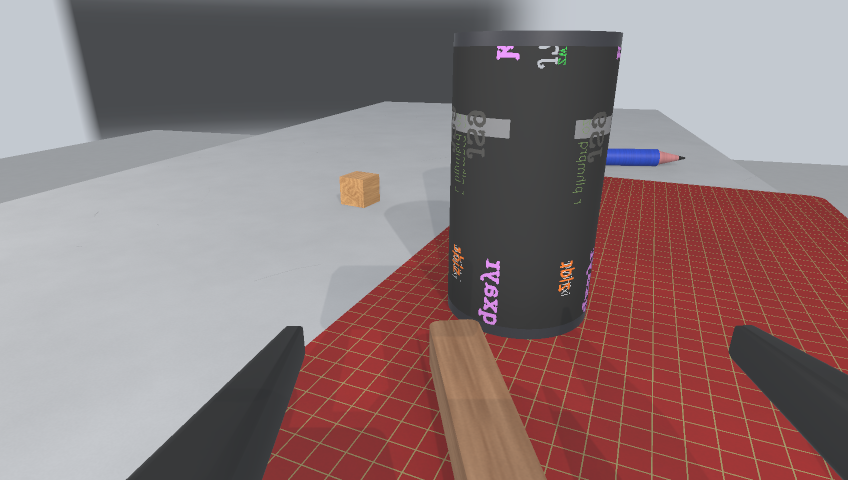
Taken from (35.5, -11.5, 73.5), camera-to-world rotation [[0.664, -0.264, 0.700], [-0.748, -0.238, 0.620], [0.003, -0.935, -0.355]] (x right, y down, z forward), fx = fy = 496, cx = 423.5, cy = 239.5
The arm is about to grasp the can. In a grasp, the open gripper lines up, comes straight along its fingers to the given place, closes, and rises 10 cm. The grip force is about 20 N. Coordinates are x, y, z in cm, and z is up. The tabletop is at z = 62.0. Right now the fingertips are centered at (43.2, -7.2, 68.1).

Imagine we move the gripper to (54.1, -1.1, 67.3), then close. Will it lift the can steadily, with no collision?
Yes.

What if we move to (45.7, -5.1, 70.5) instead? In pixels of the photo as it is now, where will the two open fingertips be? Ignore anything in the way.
(334, 184) and (683, 184)

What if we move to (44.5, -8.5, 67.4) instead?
(396, 366) and (808, 365)

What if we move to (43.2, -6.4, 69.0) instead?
(279, 287) and (696, 287)

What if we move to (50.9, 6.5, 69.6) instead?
(264, 139) and (447, 139)
